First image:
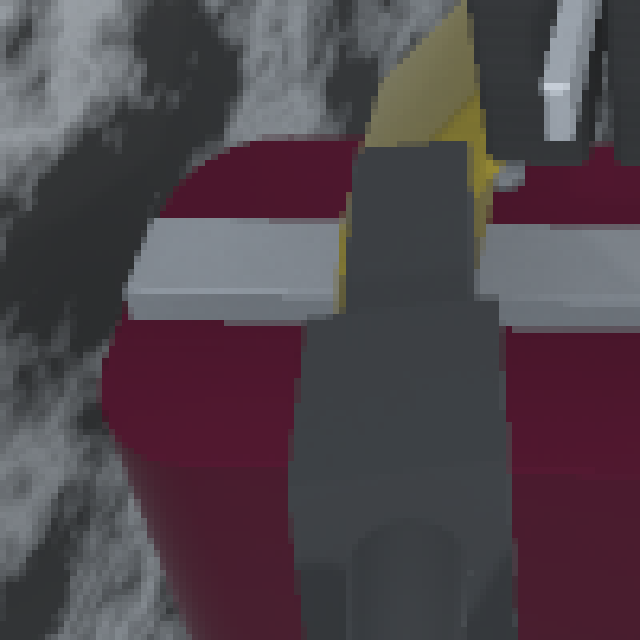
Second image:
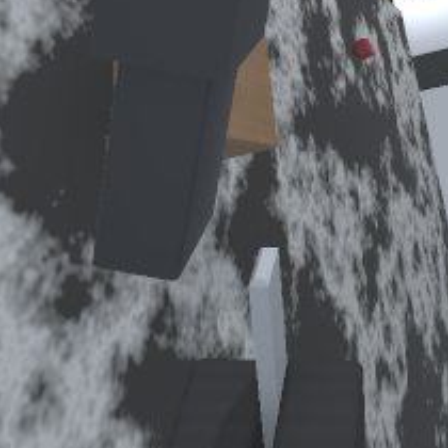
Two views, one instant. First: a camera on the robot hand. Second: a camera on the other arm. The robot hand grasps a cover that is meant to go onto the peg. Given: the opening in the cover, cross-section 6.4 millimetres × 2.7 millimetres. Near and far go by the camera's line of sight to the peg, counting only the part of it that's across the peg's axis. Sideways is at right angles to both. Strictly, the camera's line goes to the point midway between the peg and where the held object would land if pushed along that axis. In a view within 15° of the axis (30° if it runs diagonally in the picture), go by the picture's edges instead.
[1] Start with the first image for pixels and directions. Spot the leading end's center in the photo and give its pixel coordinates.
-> [416, 210]
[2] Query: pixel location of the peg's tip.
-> [556, 116]
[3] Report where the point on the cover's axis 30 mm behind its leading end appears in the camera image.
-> [409, 487]
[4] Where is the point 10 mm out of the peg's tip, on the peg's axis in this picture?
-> [538, 204]
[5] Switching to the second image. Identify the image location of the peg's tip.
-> [263, 262]
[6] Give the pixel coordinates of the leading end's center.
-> [157, 238]
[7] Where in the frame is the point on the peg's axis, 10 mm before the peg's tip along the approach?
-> [257, 192]
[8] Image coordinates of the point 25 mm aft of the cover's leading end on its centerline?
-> [191, 18]
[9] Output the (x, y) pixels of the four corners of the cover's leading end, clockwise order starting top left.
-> [141, 200], [214, 213], [177, 284], [89, 268]
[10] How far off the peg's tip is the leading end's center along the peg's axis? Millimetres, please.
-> 6.9 mm
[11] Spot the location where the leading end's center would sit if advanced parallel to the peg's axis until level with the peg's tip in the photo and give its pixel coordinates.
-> [165, 287]
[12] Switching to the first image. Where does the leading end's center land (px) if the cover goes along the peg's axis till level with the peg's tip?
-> [434, 150]
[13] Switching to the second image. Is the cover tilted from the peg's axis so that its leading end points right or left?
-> Left
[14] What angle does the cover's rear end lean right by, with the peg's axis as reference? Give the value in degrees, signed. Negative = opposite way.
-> +14
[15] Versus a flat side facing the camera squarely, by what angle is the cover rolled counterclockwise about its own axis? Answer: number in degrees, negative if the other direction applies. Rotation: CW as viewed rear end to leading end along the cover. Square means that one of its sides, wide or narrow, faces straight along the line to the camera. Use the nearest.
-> -16
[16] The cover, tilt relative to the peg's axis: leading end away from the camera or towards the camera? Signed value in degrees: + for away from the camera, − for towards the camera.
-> -4
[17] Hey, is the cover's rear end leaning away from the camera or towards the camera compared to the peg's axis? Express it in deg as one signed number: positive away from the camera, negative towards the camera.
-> +4
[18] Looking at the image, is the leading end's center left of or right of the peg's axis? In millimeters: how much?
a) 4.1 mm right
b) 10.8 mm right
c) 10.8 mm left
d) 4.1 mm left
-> c
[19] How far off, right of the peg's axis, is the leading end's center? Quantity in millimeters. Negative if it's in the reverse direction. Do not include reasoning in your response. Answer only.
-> -10.8
